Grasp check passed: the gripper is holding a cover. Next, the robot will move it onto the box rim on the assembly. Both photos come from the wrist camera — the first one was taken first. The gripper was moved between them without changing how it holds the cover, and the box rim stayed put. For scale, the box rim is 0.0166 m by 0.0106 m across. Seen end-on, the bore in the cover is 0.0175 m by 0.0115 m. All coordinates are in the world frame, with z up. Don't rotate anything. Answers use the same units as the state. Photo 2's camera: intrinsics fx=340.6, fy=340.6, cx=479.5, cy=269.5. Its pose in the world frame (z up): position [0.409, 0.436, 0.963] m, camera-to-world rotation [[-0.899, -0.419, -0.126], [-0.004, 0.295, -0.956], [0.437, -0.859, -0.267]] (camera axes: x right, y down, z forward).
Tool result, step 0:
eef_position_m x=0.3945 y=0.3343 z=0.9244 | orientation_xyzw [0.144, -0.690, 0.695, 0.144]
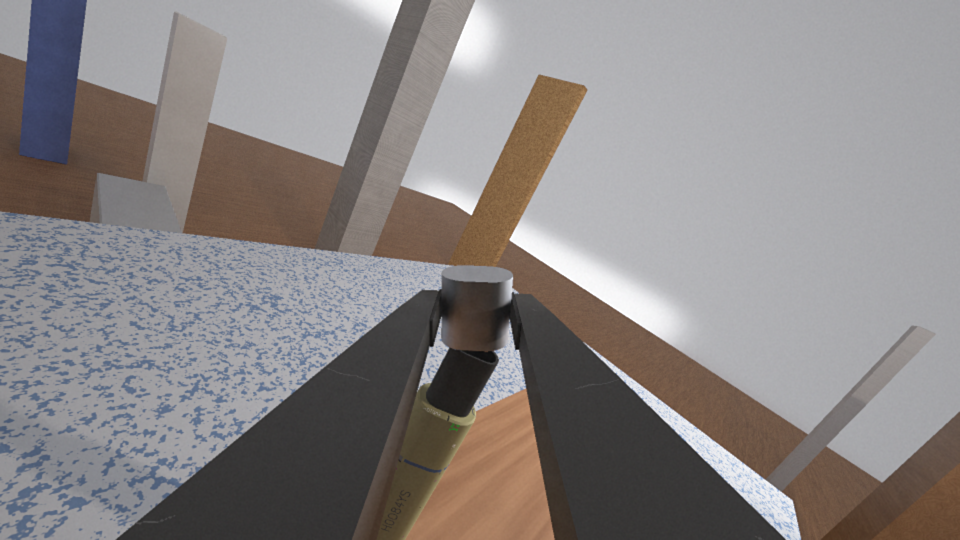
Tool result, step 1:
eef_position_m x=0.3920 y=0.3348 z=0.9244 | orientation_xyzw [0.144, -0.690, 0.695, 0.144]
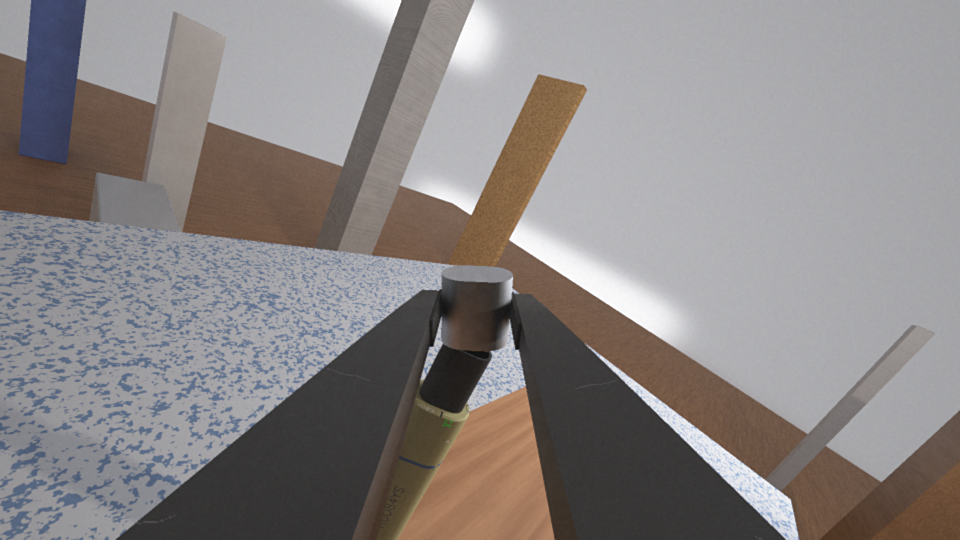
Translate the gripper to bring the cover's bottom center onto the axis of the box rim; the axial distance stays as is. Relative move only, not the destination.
x=-0.0001 y=-0.0022 z=0.0000
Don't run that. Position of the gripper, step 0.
x=0.3945 y=0.3343 z=0.9244
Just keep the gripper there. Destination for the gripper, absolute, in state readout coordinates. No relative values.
x=0.3920 y=0.3348 z=0.9244
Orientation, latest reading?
[0.144, -0.690, 0.695, 0.144]
